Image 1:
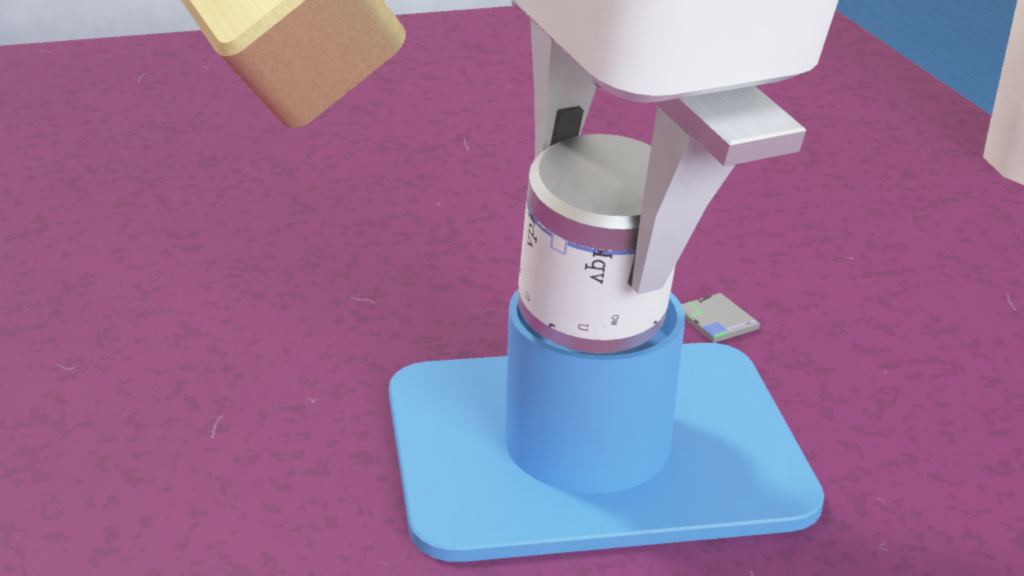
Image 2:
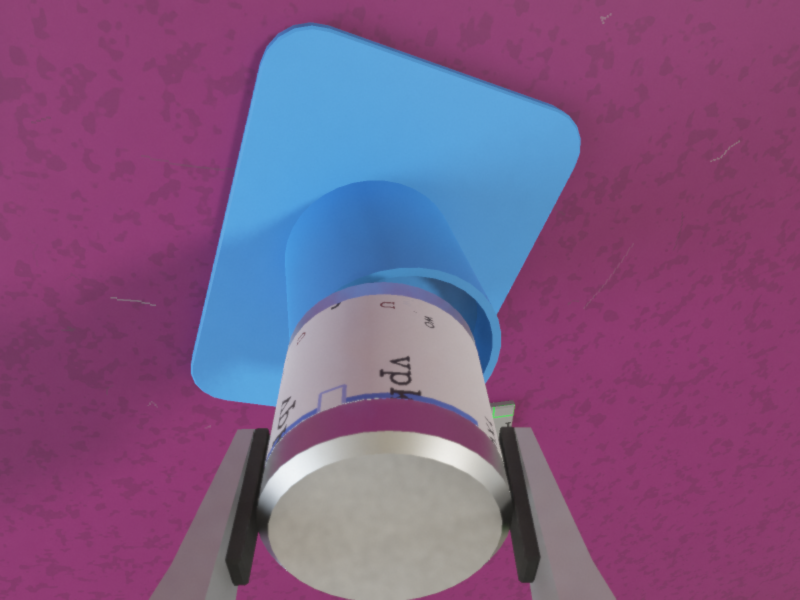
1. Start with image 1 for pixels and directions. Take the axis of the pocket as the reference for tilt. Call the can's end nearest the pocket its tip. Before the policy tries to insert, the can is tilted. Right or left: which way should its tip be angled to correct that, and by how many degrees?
Right, 3 degrees
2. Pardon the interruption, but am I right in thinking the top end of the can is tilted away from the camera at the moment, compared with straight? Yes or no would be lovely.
No
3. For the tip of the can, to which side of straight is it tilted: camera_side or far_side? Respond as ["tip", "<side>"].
["tip", "far_side"]
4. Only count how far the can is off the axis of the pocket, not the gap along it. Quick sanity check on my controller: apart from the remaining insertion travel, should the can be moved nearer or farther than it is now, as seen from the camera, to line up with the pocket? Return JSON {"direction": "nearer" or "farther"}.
{"direction": "farther"}
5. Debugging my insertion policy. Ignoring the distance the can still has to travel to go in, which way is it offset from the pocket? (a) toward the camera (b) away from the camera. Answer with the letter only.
a
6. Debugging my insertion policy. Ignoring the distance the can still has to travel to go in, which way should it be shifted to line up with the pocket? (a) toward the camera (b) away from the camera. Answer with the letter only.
b
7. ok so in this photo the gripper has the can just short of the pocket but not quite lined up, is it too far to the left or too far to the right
too far to the left
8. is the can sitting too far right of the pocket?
no
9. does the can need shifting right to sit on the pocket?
yes
